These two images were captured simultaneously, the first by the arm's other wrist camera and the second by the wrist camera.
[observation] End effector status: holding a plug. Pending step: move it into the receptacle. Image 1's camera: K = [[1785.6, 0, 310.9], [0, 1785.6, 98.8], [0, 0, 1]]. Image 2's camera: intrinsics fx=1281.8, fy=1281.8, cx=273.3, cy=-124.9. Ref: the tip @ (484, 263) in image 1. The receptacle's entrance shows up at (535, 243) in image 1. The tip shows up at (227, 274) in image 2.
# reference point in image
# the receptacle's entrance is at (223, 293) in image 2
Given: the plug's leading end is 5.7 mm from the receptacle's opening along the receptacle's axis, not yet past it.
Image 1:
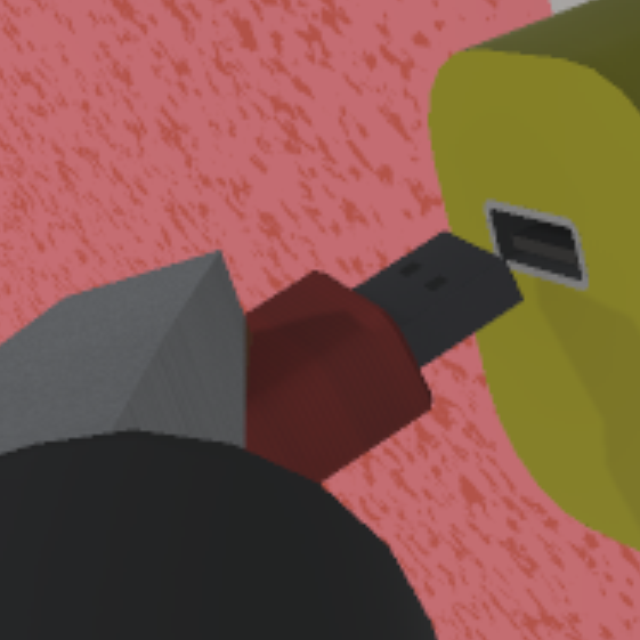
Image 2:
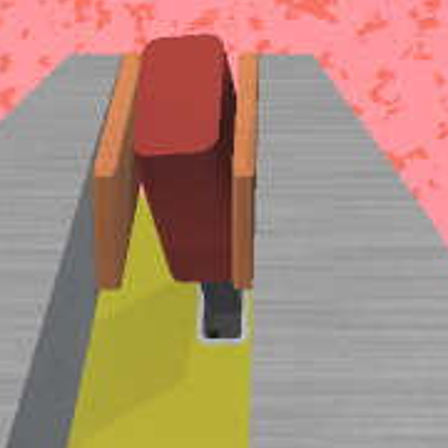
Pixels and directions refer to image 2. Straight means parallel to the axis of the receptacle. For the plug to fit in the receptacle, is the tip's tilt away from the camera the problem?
No
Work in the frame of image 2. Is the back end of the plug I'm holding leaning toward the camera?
No.
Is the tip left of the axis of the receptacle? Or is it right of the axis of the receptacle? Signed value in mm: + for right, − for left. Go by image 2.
0.3
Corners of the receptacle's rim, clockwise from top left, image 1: (488, 207), (571, 227), (584, 282), (500, 258)
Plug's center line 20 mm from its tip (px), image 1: (299, 383)
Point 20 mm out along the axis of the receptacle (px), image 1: (353, 326)
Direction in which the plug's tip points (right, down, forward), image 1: [0.83, -0.50, 0.26]
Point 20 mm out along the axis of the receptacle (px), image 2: (231, 224)
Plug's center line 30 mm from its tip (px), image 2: (189, 131)
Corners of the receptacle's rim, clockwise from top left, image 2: (205, 249), (242, 250), (241, 339), (202, 337)
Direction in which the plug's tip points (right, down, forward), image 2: [0.13, 0.77, 0.63]
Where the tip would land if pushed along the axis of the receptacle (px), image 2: (225, 292)
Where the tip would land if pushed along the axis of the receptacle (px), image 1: (534, 240)
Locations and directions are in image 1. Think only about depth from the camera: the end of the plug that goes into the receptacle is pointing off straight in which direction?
Toward the camera
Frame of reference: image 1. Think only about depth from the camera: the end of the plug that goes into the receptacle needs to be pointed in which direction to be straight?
Away from the camera
